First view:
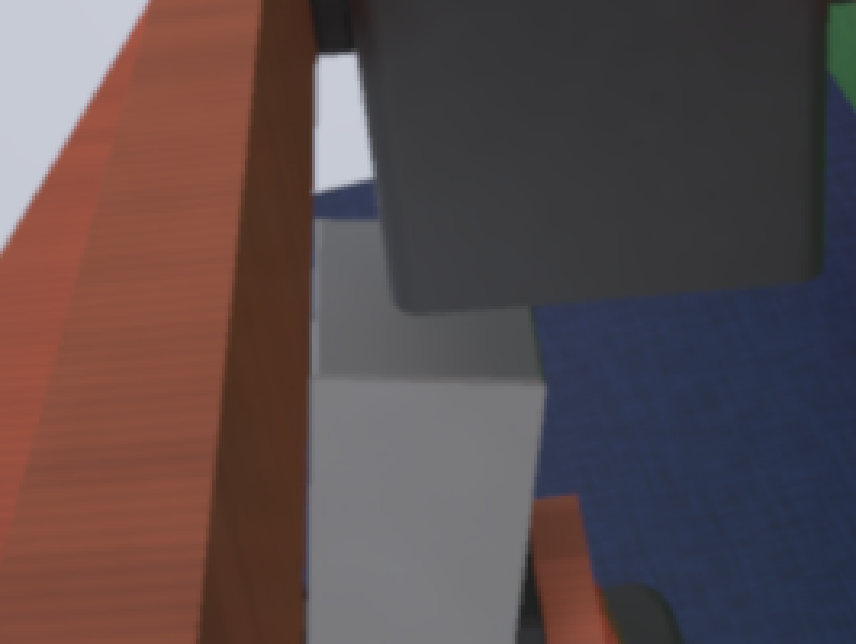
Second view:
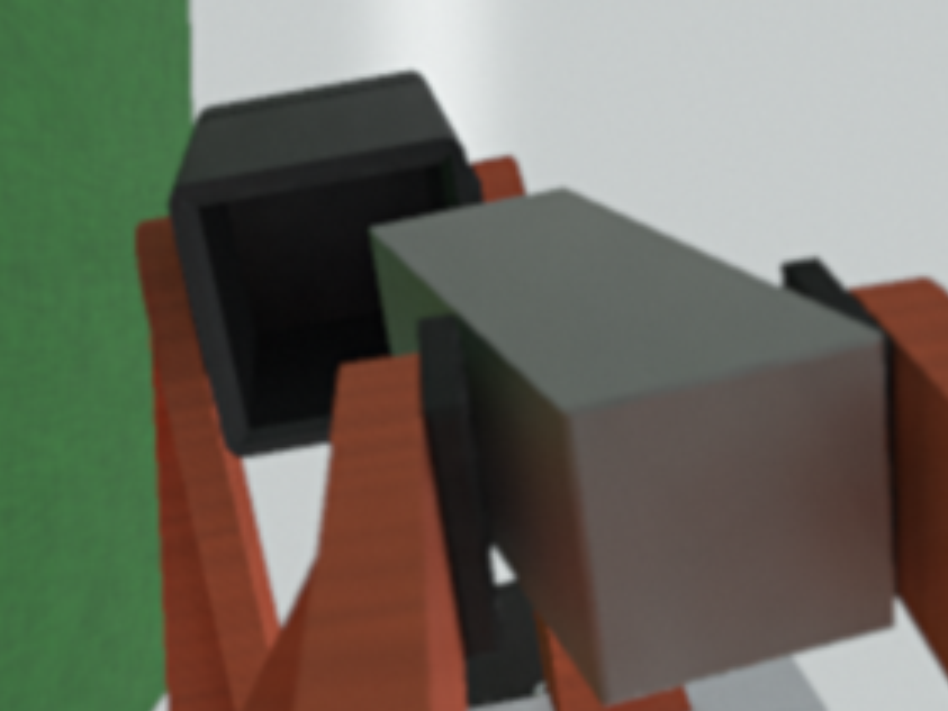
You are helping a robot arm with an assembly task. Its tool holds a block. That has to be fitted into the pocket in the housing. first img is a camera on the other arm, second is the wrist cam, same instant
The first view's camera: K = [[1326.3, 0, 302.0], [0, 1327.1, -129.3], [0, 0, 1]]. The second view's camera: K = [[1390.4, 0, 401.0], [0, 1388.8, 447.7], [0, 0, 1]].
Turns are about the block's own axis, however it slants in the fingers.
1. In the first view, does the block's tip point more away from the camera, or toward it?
toward
